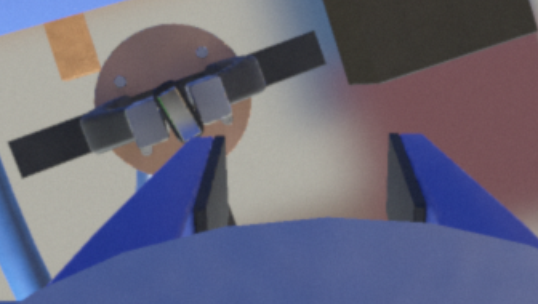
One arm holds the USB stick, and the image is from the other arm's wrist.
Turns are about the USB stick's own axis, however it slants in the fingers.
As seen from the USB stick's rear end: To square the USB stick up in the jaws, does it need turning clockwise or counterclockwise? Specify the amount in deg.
counterclockwise, 10°
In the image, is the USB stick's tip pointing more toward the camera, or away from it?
toward
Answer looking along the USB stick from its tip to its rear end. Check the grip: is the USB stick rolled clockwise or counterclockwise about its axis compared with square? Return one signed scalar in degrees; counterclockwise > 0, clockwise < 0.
+10
